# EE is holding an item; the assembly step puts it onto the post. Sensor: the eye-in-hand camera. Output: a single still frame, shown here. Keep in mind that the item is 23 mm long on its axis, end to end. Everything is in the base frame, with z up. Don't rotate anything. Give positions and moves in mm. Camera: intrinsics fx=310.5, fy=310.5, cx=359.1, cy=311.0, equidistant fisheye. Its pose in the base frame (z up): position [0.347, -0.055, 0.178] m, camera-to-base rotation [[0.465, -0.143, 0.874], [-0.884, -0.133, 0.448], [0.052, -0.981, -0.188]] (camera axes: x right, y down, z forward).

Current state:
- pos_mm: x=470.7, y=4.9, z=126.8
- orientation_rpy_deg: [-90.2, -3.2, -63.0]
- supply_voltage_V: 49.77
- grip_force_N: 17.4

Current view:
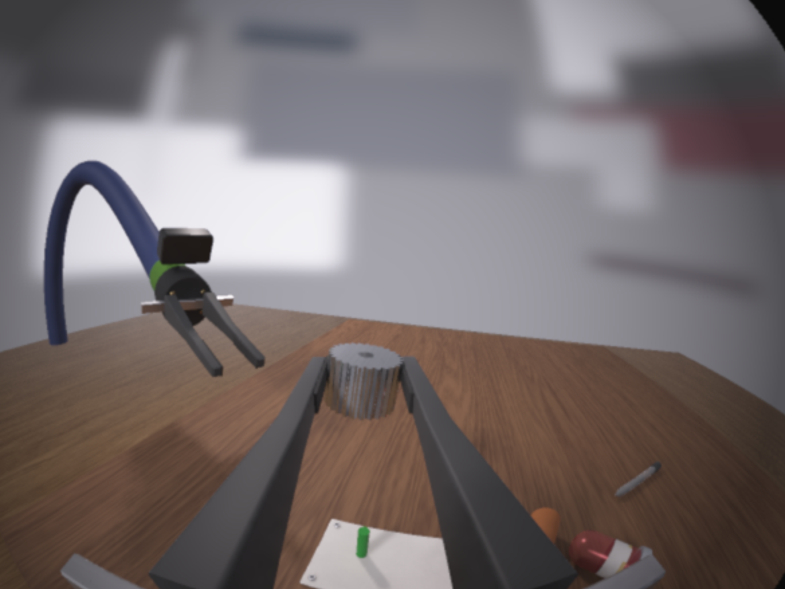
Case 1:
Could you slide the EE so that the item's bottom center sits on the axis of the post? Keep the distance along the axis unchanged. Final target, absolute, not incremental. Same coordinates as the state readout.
x=468.3, y=-4.2, z=126.8
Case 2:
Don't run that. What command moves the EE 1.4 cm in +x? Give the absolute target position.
x=484.7, y=4.9, z=126.8
